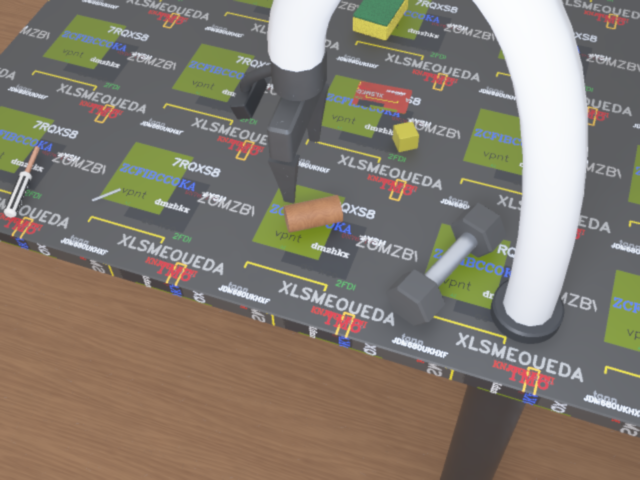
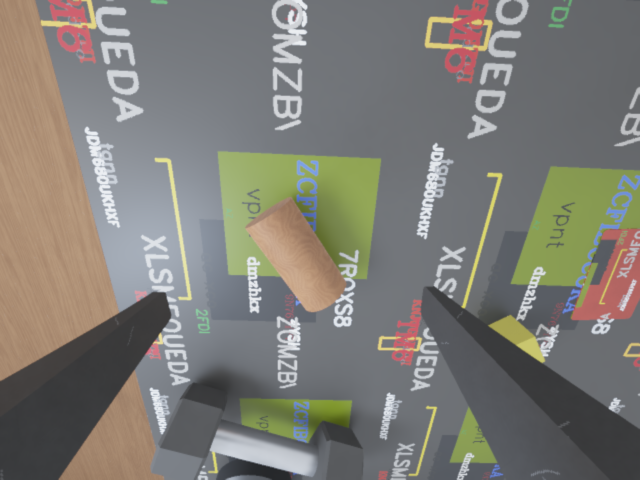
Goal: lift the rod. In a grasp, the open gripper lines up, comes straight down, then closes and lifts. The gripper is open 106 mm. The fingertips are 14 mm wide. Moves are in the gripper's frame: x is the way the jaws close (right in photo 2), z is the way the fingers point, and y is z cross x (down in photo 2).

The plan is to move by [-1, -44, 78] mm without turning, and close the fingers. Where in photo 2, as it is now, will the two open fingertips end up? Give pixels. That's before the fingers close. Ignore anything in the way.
[217, 174] and [383, 172]

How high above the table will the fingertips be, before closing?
21 mm

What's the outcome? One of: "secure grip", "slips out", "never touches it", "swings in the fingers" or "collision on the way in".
never touches it
